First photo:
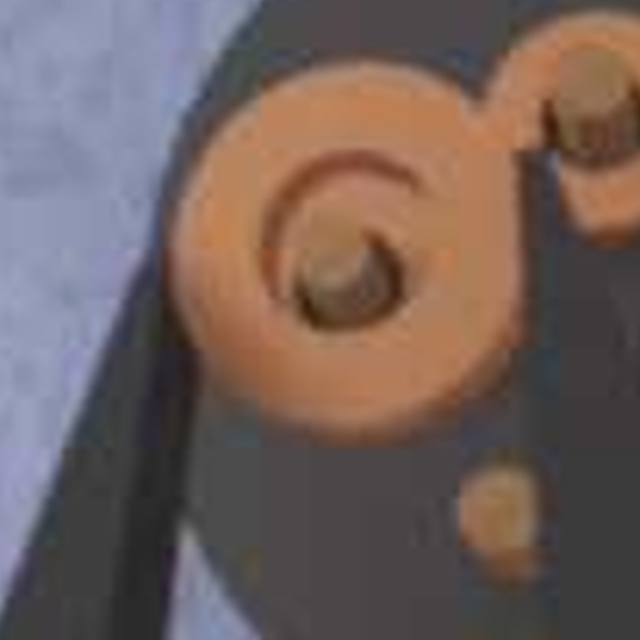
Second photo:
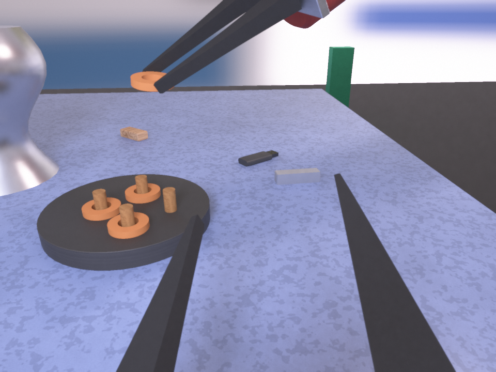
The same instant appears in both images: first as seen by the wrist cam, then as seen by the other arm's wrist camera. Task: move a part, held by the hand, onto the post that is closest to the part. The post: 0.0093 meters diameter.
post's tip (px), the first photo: [499, 509]
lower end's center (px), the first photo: [366, 257]
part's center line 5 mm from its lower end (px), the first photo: [346, 241]
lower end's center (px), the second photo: [153, 85]
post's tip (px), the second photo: [168, 189]
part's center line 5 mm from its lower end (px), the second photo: [152, 77]
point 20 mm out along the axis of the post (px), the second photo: [166, 165]
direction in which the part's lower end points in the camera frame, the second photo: [-0.09, 0.85, 0.51]
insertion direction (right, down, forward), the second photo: [0.00, 0.91, 0.42]
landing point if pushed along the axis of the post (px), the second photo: [164, 190]
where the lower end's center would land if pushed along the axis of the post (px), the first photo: [493, 477]

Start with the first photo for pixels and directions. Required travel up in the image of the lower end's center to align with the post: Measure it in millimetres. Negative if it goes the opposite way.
-4

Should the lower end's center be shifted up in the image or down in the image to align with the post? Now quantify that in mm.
down, 4 mm

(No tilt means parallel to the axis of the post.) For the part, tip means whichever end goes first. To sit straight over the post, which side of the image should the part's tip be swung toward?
Left

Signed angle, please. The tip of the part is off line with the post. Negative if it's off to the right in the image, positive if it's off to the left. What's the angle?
-8°

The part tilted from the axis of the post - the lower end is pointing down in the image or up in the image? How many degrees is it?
up, 3°

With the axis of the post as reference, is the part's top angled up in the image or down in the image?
down

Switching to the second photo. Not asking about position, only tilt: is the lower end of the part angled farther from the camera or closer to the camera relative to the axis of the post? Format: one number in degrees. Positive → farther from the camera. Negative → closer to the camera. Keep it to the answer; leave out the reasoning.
7

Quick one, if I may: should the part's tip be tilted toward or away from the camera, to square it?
Toward
